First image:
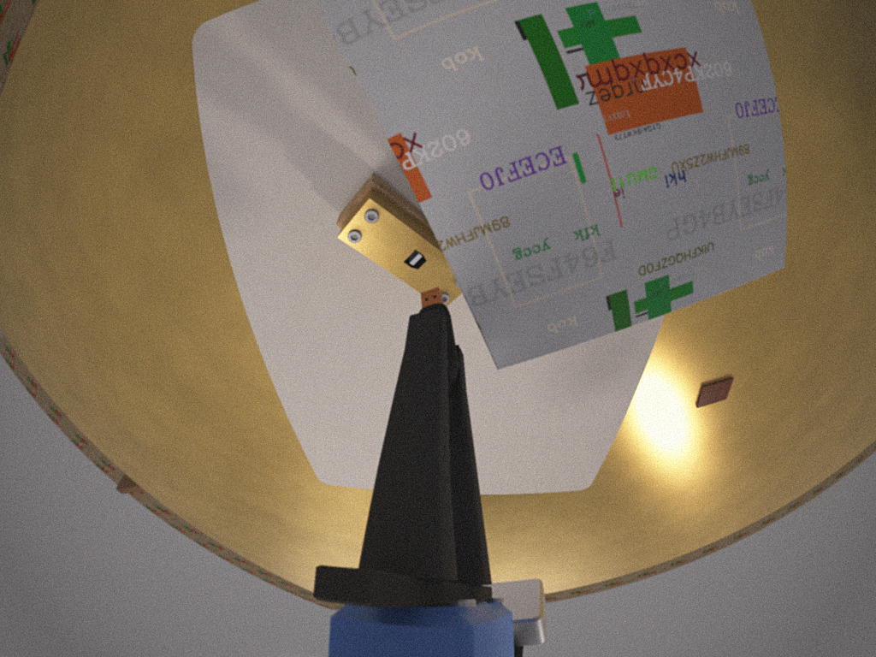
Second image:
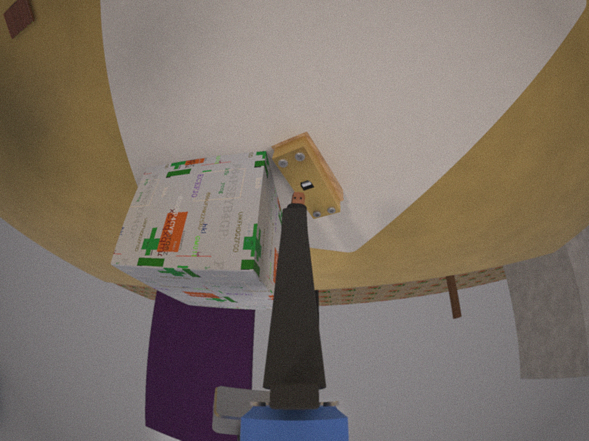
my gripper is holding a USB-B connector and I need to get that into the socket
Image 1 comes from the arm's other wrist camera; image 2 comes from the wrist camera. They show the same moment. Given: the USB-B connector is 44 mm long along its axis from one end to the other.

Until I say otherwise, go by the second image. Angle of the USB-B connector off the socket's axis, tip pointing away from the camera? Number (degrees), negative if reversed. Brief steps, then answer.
If it were straight, the USB-B connector would be seen about 44° from end-on
It's seen about 42° from end-on
Its tail end leans 44 - 42 = 2° toward the camera, so its tip points away from the camera
=> +2
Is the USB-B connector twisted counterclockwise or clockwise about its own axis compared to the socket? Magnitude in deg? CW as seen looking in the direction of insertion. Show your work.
Across its tip, its midline runs from (292, 195) to (305, 196)
Matched to the socket, that would run from (293, 198) to (304, 194)
So it's rolled about 28° clockwise
=> clockwise, 28 deg
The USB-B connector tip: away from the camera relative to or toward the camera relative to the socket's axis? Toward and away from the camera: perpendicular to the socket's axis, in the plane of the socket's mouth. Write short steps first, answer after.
The second image: tip at (298, 196), socket at (306, 185)
The first image: tip at (432, 295), socket at (415, 260)
Let g be the gap along the axis, d the offset away from the second image's camera, and s the offset to the right in the second image
s ≈ -4.4 mm
In the second image it looks 7.3 mm out along the axis: 0.66 g + 0.75 d + 0.01 s = 7.3
In the first image it looks 15.2 mm out along the axis: 0.51 g - 0.83 d + 0.23 s = 15.2
Solving: g = 19.6 mm, d = -7.5 mm
=> toward
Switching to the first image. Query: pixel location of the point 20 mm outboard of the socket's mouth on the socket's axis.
(417, 285)
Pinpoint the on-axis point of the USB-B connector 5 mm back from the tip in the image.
(433, 303)
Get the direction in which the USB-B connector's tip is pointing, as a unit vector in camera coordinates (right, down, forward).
[-0.09, -0.69, 0.72]
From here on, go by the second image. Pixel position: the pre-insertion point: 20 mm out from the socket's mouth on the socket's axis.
(304, 205)
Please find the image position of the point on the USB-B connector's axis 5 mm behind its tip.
(297, 201)
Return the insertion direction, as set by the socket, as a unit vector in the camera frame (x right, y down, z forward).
[0.10, -0.76, 0.65]
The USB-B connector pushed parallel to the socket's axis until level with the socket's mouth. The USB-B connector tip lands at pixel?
(301, 176)
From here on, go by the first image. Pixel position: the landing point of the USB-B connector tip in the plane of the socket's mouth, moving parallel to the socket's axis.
(429, 270)
